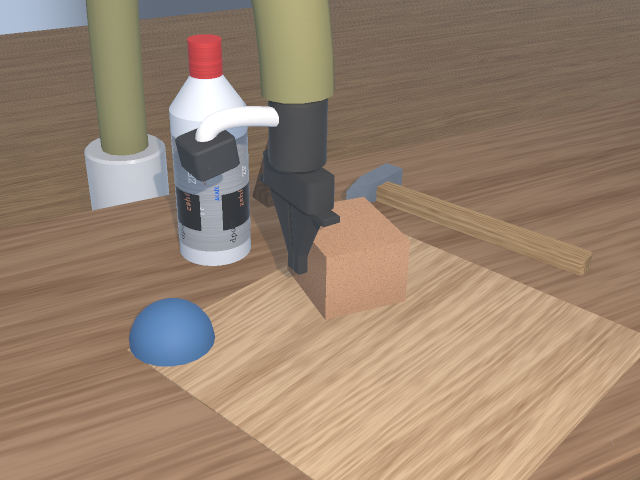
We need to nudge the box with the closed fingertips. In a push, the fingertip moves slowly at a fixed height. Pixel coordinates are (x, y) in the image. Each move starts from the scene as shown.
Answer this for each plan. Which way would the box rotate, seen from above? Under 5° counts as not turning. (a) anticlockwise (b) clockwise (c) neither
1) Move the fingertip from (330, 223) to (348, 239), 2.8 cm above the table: b
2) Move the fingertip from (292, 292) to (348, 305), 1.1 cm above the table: a
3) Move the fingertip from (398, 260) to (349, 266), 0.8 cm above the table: a
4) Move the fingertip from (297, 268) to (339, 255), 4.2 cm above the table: a
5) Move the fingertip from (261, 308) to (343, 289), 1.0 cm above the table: a
